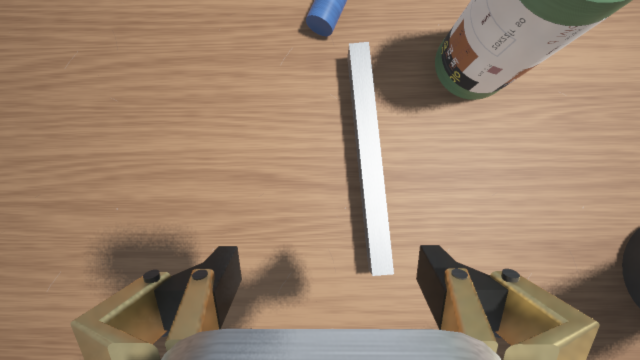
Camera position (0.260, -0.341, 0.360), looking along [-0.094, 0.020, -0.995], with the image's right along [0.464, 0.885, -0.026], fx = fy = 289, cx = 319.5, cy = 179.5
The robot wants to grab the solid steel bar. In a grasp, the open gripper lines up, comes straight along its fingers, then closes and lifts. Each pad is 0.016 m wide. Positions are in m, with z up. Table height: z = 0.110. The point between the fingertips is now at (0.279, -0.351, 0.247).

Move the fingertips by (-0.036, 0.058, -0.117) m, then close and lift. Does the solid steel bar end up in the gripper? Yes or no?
Yes

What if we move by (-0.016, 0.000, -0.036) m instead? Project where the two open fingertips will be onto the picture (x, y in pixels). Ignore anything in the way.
(247, 221) and (380, 220)

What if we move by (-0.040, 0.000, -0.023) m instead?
(218, 178) and (360, 177)

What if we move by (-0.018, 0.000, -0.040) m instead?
(247, 217) and (376, 216)
